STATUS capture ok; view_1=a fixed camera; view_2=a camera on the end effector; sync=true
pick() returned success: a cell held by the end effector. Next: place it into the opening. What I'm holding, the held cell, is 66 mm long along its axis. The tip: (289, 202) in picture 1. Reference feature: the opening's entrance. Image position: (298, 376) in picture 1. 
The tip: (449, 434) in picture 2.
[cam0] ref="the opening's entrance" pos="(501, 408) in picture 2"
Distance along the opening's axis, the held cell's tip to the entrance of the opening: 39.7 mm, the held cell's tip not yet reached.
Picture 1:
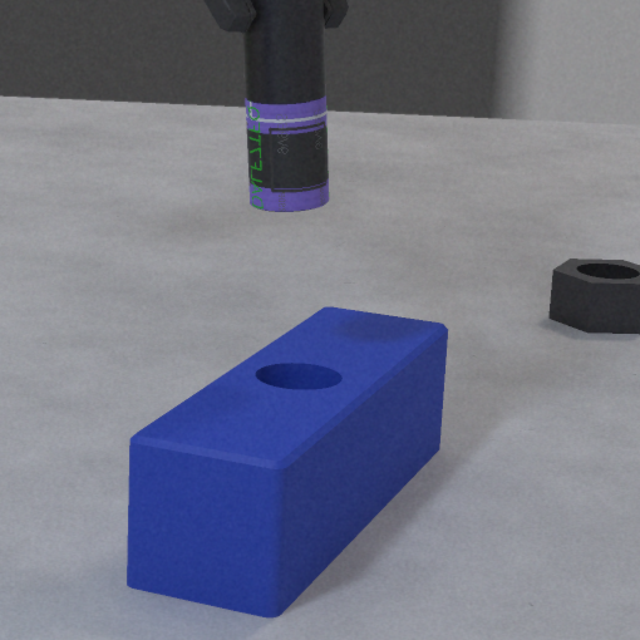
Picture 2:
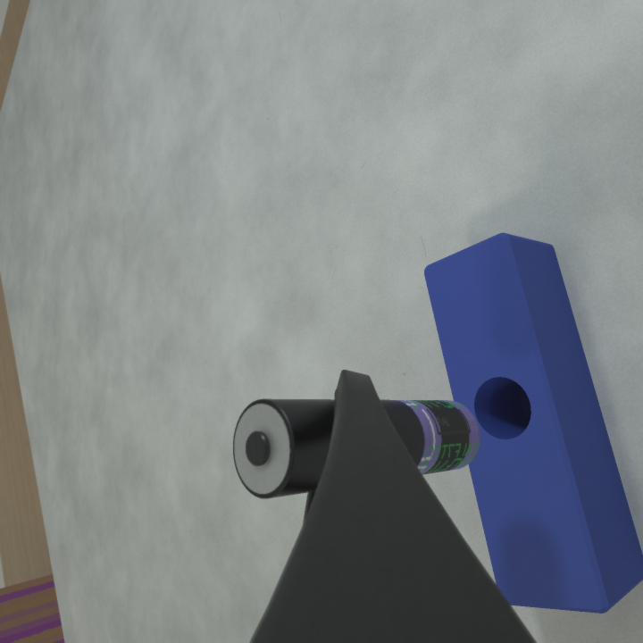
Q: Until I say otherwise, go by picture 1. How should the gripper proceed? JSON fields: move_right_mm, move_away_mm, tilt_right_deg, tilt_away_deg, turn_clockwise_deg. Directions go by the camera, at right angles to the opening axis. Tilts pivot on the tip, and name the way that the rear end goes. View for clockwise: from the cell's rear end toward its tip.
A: {"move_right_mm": 4.0, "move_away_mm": -6.5, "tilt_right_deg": 5, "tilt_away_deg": 3, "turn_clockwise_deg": 0}
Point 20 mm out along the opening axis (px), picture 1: (302, 293)
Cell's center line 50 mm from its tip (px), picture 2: (317, 444)
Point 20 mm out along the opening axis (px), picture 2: (467, 414)
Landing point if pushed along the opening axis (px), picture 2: (521, 419)
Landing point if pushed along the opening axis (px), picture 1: (282, 366)
